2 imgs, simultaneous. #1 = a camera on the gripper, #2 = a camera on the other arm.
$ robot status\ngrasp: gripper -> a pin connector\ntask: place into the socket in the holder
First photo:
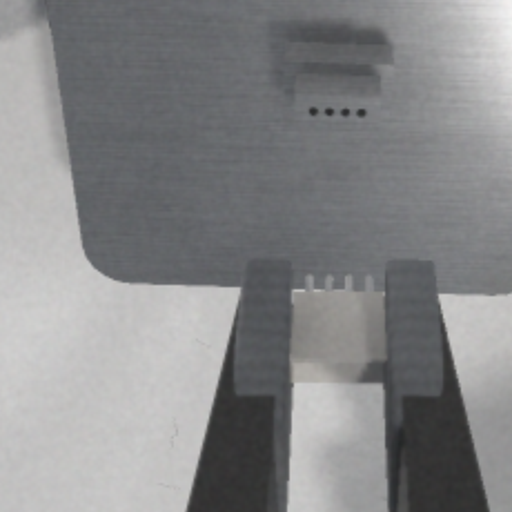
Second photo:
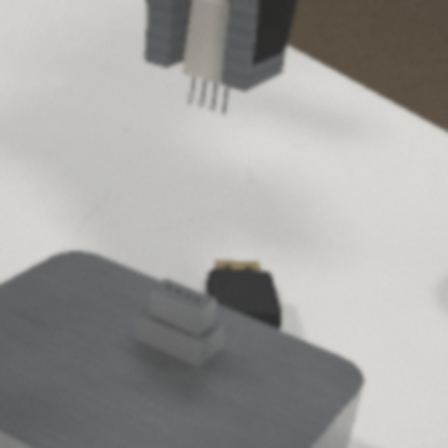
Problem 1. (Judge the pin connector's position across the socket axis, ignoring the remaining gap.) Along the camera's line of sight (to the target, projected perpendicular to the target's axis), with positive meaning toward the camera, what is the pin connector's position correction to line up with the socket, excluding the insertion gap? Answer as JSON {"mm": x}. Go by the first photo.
{"mm": -1}
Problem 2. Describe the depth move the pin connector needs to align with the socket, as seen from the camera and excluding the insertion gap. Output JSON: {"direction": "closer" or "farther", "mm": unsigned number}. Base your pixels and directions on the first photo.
{"direction": "farther", "mm": 1}
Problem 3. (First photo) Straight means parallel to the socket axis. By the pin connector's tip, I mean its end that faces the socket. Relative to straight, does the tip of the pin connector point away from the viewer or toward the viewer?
away
